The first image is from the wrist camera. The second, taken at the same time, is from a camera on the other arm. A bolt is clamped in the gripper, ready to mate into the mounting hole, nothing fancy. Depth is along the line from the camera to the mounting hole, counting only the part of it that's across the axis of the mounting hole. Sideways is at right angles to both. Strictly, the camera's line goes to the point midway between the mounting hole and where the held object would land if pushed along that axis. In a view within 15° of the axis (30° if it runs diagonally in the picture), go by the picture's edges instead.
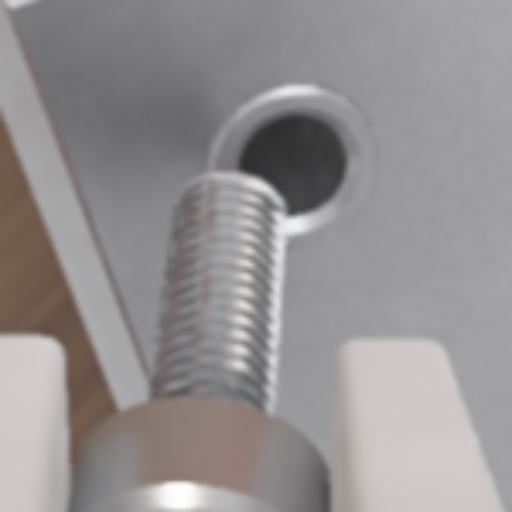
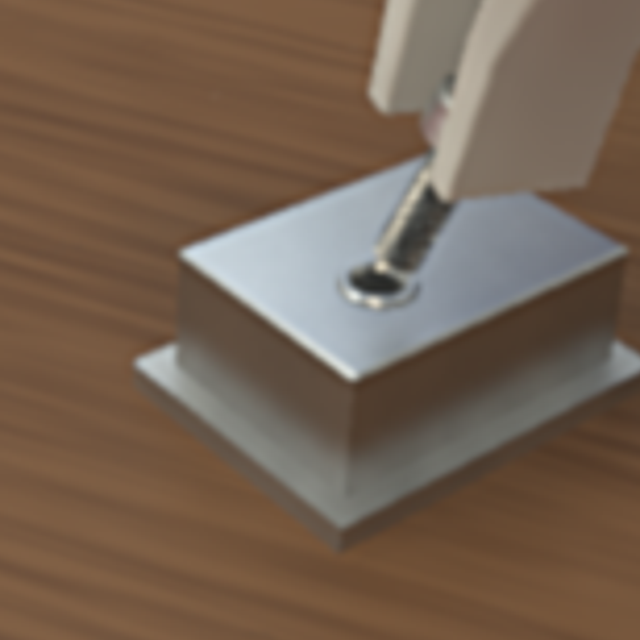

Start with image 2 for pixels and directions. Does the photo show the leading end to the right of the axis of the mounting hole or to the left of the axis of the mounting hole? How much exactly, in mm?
2 mm right
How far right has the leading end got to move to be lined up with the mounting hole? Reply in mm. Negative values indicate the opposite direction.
-2
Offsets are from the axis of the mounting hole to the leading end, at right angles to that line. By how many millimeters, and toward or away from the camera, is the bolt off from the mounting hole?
6 mm toward the camera.
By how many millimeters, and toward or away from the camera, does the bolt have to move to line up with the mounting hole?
6 mm away from the camera.
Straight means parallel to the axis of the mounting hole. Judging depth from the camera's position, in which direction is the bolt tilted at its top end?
Toward the camera's position
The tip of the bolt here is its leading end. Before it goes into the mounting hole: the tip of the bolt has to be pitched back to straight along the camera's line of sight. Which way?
Toward the lens
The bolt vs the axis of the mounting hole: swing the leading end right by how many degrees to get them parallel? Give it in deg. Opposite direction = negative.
21.2
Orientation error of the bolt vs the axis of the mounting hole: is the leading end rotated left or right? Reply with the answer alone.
left
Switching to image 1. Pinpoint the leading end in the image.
(229, 212)
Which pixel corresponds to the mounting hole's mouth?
(294, 171)
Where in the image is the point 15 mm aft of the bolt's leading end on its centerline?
(213, 370)
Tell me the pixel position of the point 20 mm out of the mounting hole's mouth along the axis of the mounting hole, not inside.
(359, 294)
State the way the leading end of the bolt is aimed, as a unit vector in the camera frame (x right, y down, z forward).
[0.12, -0.70, 0.70]
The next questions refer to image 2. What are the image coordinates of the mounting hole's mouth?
(378, 279)
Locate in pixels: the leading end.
(395, 258)
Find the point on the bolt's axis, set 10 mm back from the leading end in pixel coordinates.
(424, 210)
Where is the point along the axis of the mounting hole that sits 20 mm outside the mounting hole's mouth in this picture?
(387, 169)
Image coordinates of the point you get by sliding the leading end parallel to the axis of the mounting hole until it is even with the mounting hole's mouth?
(391, 301)
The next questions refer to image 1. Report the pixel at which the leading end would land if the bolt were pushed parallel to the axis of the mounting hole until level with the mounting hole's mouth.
(212, 169)
